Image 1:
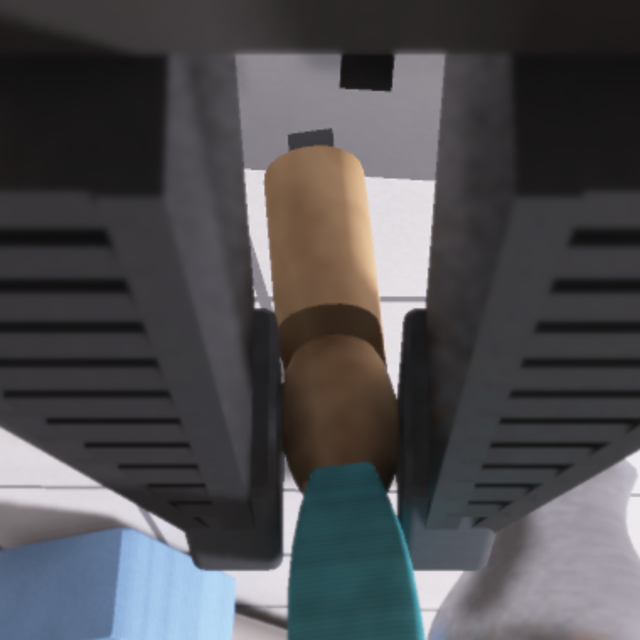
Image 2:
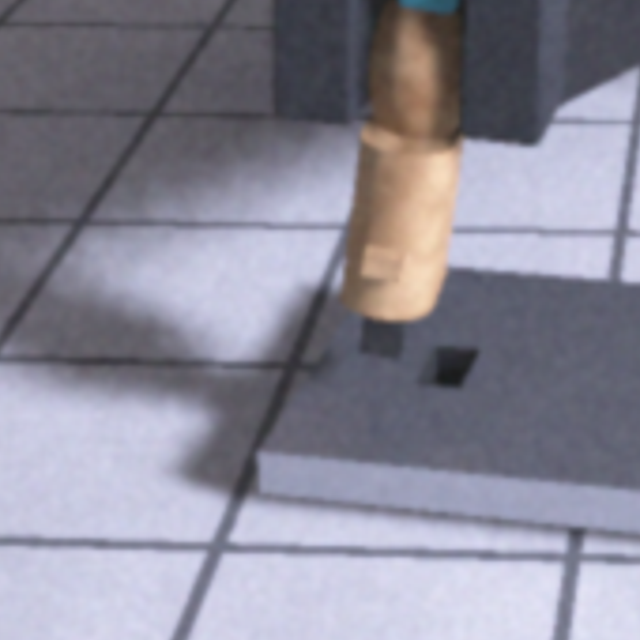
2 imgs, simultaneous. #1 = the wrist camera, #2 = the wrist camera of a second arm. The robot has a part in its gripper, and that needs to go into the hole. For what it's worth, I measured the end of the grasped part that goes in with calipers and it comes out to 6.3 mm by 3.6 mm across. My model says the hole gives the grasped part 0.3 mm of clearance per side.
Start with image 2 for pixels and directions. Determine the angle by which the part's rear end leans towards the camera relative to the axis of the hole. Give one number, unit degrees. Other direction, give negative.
-5
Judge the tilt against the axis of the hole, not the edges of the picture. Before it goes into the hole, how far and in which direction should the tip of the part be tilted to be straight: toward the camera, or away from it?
5° away from the camera
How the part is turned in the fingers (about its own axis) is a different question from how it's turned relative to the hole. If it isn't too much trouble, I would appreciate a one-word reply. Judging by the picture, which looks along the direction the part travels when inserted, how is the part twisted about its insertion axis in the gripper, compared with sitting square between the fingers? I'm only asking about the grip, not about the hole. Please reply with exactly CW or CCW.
CCW
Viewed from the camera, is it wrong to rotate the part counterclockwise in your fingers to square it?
Yes
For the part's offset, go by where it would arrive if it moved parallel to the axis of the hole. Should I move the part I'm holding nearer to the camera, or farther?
I should move it farther.
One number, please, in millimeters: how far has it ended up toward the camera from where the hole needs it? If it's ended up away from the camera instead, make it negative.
+4 mm
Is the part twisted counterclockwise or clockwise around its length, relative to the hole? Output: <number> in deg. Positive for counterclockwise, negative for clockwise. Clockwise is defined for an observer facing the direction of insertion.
+7
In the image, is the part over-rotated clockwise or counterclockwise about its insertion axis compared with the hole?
counterclockwise
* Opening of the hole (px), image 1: (367,63)
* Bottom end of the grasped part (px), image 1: (314,155)
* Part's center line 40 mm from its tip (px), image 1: (357,603)
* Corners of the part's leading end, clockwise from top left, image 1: (287,132), (332,126), (340,177), (297,183)
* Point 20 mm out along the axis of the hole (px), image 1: (353,290)
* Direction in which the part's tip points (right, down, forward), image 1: [-0.08, -0.91, 0.40]
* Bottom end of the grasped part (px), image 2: (385,342)
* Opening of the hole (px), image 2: (448,366)
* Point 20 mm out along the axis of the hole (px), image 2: (440,159)
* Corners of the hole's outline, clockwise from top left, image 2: (435,345), (481,349), (460,389), (413,384)
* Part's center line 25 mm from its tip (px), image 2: (423,64)
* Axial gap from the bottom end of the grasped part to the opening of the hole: 5 mm
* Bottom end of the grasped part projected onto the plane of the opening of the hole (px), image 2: (388,394)
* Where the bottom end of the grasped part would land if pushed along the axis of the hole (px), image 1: (318,102)
